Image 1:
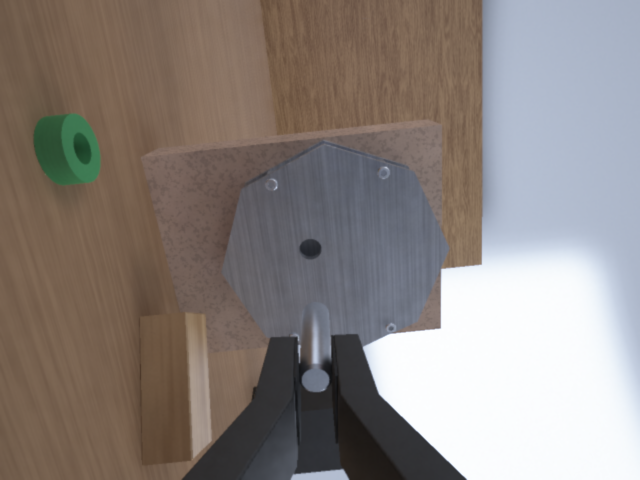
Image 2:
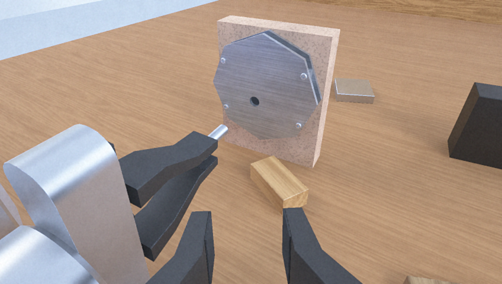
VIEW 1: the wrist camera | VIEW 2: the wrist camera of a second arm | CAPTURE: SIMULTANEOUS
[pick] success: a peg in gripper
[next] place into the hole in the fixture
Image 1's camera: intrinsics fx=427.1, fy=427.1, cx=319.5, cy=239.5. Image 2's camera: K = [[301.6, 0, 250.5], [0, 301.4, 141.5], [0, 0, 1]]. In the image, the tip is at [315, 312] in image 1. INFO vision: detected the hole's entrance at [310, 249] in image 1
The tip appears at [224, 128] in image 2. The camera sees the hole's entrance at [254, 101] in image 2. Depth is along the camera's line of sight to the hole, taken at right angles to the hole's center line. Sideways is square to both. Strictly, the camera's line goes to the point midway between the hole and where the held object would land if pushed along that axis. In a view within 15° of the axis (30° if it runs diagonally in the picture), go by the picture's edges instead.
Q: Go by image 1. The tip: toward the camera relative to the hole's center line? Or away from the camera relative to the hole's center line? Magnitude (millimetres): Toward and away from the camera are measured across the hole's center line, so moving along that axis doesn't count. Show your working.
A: Image 1: tip at [315, 312], hole at [310, 249]
Image 2: tip at [224, 128], hole at [254, 101]
Let g be the gap along the axis, d the offset away from image 1's camera, and s the offset to the right in image 1
s ≈ 1.2 mm
In image 1 it looks 22.0 mm out along the axis: 0.38 g + 0.92 d - 0.01 s = 22.0
In image 2 it looks 34.0 mm out along the axis: 0.62 g - 0.46 d - 0.64 s = 34.0
Solving: g = 56.5 mm, d = 0.6 mm
Final answer: Away, 0.6 mm
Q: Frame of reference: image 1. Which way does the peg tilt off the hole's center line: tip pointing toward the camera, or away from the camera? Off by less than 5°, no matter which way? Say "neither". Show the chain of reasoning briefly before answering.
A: Tip at [315, 312]
30 mm back along its center line: [315, 365]
If it were straight, that would be at [317, 367]
The difference has a component of 2.8 px toward the camera
At about 2.92 px/mm, that's 2.8 / 2.92 = 1.0 mm
Its back end leans asin(1.0 / 30) = 2° that way, so its tip points away from the camera
Final answer: neither
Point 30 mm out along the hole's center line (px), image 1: [311, 277]
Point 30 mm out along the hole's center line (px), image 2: [239, 115]
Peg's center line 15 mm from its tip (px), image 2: [214, 137]
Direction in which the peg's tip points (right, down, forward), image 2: [0.49, -0.52, 0.70]
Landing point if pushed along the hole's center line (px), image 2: [254, 100]
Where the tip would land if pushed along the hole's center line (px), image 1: [312, 249]
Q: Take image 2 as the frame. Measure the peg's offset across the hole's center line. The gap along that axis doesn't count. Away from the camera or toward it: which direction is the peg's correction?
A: Away from the camera.
